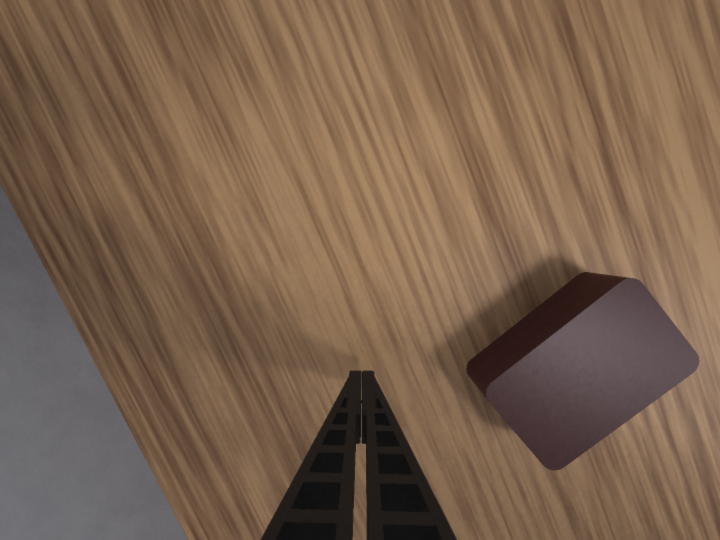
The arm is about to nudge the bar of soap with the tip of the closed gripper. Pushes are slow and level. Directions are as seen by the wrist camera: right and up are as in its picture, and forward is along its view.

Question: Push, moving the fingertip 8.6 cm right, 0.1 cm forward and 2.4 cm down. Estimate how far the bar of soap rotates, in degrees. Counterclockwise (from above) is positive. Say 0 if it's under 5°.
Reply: 24
